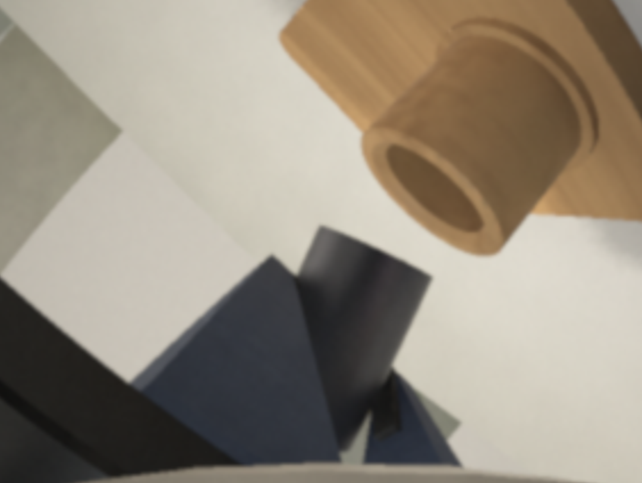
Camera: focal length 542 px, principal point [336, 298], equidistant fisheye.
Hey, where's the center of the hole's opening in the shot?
[427, 196]

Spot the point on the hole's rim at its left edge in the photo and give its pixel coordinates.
[380, 155]

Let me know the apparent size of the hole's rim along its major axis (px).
125

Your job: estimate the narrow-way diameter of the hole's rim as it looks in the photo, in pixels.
44

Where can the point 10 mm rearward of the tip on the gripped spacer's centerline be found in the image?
[348, 313]

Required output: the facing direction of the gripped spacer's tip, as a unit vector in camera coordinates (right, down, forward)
[0.42, -0.91, -0.05]

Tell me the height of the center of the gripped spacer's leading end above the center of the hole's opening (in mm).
11.5

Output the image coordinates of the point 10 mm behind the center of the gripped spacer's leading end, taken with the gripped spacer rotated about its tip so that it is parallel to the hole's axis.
[331, 302]

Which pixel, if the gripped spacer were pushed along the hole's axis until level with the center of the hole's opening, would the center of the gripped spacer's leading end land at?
[424, 196]

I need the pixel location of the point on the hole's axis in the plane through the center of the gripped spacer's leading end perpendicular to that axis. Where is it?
[378, 251]

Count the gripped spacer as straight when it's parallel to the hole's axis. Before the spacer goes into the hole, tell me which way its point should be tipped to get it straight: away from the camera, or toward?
Away

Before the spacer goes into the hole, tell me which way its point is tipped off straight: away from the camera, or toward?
Toward
